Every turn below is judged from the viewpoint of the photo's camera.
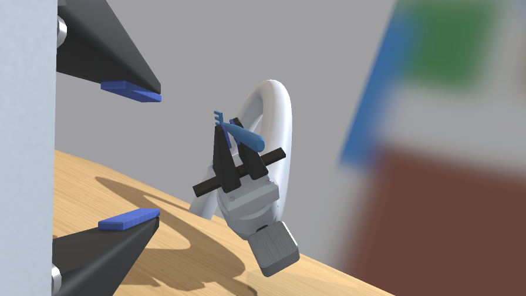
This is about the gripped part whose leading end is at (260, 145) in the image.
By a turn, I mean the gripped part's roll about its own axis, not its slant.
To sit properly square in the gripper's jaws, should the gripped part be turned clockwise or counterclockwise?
Counterclockwise
